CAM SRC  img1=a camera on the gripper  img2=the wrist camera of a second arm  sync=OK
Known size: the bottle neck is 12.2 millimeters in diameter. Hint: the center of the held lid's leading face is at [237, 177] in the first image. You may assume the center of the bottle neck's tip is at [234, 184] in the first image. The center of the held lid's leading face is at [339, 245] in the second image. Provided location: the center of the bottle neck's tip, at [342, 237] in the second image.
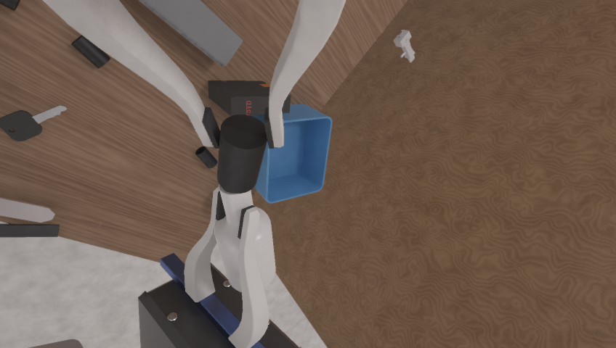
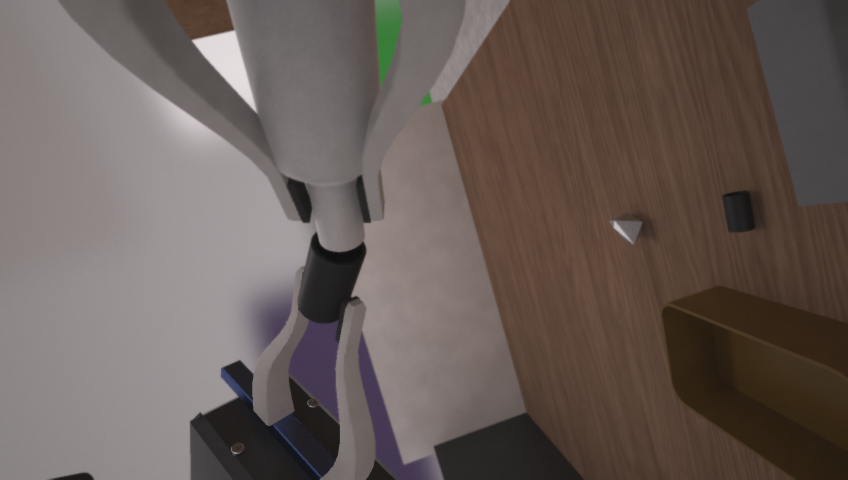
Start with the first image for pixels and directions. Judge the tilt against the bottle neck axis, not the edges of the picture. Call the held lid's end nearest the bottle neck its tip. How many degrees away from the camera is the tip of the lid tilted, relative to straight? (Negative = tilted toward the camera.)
16°
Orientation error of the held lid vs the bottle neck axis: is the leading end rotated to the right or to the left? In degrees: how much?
left, 11 deg
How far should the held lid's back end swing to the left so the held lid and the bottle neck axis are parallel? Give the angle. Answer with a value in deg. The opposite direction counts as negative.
11
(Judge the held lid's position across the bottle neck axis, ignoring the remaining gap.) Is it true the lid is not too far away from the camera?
Yes
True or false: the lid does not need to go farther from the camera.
False
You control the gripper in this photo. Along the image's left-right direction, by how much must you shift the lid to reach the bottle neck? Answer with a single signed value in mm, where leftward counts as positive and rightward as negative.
+2 mm
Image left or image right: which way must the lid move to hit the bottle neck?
Image left
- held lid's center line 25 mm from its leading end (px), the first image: [244, 133]
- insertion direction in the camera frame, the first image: [-0.01, 0.75, 0.66]
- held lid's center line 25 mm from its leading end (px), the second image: [323, 300]
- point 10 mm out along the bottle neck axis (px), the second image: [346, 264]
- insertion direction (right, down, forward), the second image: [0.00, -0.76, -0.66]
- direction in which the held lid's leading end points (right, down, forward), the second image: [0.33, -0.70, -0.63]
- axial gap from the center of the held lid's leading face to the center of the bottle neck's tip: 4 mm
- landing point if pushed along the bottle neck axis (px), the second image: [337, 234]
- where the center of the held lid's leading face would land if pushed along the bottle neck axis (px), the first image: [238, 184]
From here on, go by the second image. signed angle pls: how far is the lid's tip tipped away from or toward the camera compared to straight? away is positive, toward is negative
-6°
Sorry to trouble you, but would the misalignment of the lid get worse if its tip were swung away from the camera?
No
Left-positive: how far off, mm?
1 mm
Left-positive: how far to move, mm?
-1 mm
